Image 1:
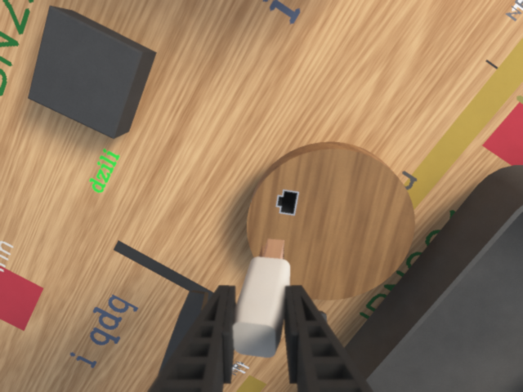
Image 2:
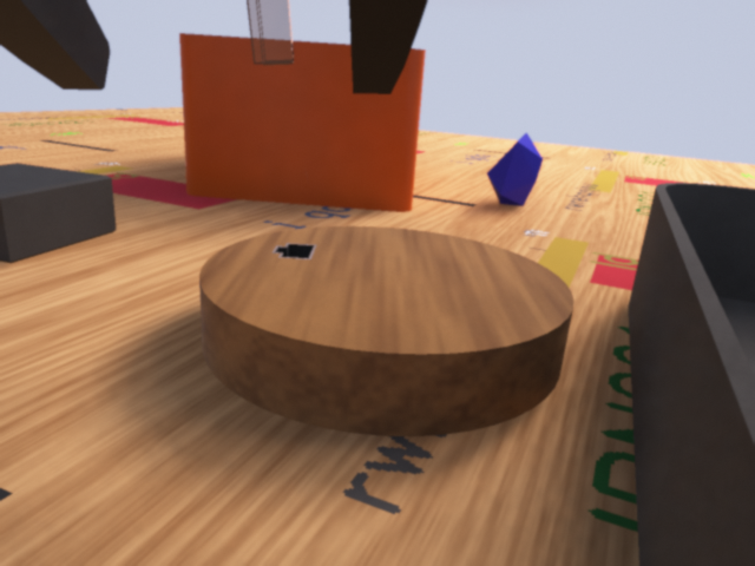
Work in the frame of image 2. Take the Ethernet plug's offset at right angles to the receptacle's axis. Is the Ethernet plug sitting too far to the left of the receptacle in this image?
Yes
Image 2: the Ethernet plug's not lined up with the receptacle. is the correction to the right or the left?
to the right
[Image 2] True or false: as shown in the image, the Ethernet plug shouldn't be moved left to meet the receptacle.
True
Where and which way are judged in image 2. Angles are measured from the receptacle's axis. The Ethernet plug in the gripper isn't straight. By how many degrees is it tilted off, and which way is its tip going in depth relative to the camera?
6.0°, tip away from the camera
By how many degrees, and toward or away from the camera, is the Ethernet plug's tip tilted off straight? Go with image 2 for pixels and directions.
6.0 degrees, away from the camera.
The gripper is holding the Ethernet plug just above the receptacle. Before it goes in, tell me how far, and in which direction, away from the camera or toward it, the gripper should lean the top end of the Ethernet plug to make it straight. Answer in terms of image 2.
6.0 degrees, away from the camera
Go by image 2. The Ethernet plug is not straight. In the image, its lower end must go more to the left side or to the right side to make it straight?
left
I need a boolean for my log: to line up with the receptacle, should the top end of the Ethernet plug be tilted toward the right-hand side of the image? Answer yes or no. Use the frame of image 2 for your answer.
yes
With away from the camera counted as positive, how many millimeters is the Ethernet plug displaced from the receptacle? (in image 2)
-3 mm
